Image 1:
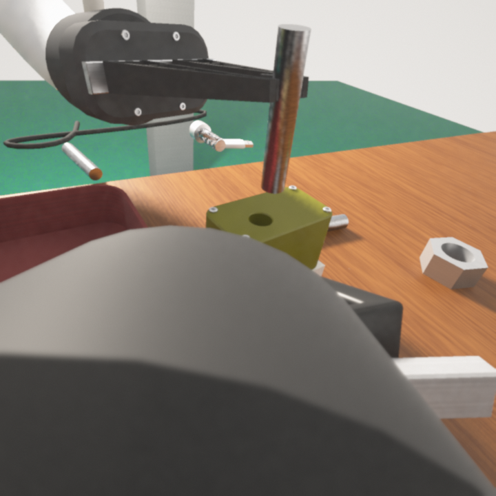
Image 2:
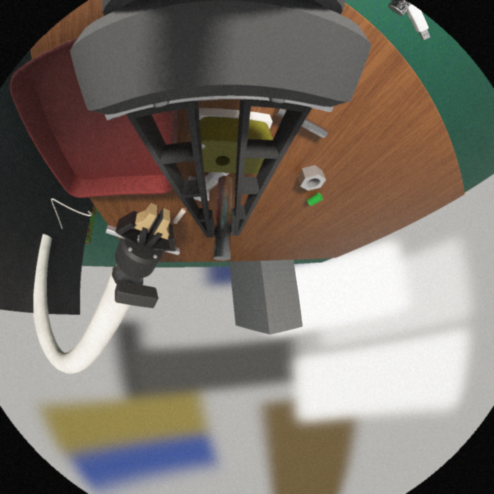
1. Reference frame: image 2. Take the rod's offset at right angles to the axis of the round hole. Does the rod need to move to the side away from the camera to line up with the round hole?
No
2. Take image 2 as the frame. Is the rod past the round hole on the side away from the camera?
Yes
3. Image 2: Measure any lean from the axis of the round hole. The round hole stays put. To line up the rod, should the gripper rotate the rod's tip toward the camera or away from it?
Rotate the tip 2° away from the camera.
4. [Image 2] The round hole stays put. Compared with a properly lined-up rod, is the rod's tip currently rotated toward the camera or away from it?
The tip is rotated 2° toward the camera.
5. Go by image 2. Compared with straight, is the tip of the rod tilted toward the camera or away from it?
The tip is tilted 2° toward the camera.
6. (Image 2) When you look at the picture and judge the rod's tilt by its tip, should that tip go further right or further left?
The tip should go further left.
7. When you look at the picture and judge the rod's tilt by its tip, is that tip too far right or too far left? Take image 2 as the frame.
The tip is too far right.
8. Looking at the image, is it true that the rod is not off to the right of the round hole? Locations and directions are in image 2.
No
